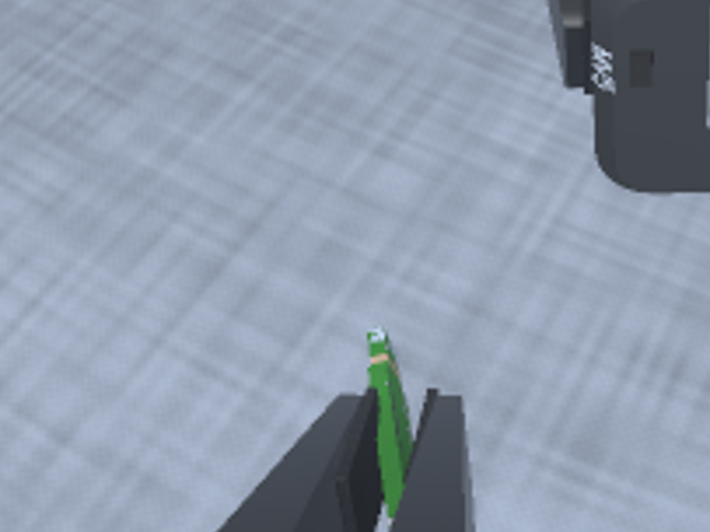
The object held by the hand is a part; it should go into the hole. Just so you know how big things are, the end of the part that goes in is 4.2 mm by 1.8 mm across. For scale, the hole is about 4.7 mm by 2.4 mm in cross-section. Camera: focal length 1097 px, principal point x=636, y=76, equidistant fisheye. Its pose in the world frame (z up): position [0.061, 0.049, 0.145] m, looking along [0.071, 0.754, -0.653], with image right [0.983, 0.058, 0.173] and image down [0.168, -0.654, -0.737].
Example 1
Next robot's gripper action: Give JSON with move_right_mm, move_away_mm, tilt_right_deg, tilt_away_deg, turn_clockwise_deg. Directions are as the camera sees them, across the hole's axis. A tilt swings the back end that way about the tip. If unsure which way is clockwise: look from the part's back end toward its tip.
{"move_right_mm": 24.4, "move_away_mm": -24.9, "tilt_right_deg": -13, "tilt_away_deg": 1, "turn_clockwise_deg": 10}
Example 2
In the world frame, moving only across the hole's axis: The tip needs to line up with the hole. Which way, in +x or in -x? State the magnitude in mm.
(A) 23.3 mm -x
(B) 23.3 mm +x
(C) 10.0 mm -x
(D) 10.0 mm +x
B
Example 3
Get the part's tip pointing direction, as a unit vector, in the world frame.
[-0.30, 0.95, -0.10]
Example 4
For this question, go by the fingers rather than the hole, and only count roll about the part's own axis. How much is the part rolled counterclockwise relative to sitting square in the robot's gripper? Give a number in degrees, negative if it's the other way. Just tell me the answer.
+10.0
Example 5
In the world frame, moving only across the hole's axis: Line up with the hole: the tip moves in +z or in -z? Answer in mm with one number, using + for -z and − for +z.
-25.7
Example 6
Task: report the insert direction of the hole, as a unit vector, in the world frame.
[-0.08, 0.99, -0.08]
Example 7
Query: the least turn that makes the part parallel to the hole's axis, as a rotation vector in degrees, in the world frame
[2, -1, -13]
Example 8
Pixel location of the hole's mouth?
x=641, y=69
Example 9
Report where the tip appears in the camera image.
x=381, y=338
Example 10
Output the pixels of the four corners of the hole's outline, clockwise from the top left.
x=629, y=50, x=653, y=50, x=652, y=87, x=629, y=87
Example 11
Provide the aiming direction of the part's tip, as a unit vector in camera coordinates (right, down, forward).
[-0.26, -0.60, 0.76]
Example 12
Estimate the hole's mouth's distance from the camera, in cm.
11.1 cm
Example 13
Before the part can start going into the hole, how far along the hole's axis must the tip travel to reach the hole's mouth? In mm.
17.2 mm
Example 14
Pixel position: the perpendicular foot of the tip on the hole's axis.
x=647, y=185
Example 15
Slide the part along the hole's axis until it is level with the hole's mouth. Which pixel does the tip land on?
x=401, y=222
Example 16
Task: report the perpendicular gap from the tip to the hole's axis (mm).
34.9
